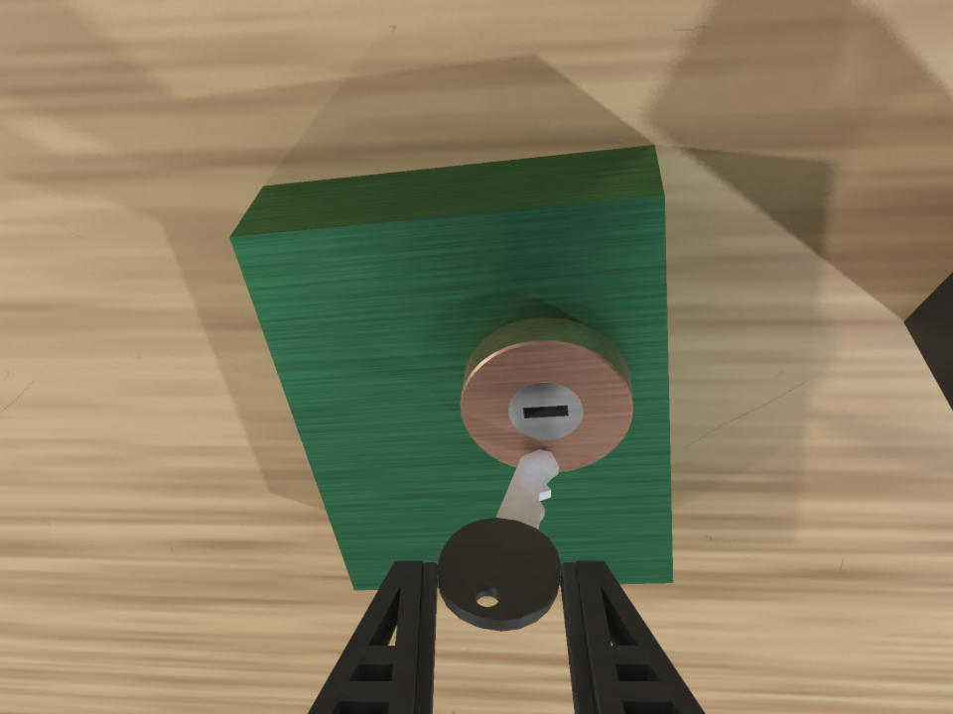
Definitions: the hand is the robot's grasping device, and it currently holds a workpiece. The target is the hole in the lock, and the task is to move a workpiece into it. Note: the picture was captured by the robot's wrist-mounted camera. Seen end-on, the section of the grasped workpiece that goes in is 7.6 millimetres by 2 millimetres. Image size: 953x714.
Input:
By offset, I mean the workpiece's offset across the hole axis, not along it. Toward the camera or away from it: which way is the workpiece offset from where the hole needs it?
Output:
Away
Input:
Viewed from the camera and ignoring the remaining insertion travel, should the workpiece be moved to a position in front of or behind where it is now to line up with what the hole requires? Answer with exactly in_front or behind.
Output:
in_front
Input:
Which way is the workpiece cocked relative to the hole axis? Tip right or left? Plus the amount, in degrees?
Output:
14.3° right
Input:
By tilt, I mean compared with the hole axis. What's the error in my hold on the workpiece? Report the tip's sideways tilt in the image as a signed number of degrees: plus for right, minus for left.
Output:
14.3°
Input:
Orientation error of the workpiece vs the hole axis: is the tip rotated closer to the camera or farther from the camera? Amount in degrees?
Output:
3.2° closer
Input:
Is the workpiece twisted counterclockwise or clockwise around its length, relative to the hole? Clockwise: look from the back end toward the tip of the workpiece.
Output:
Clockwise
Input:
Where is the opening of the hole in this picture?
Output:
[545, 411]
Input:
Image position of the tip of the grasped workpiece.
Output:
[545, 454]
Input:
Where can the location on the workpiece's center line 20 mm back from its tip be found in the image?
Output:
[513, 534]
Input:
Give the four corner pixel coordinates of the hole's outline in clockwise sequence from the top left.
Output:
[522, 407], [567, 405], [568, 415], [524, 418]
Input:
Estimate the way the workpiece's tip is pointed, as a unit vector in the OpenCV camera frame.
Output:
[0.33, -0.61, 0.72]
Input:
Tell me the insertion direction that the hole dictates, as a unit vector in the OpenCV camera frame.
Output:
[0.09, -0.59, 0.80]
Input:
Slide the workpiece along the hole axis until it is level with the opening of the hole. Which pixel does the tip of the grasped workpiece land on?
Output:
[545, 452]
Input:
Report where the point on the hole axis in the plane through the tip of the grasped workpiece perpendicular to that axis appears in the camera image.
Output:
[545, 413]
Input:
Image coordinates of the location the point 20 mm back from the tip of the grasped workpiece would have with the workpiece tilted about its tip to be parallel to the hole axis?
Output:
[542, 534]
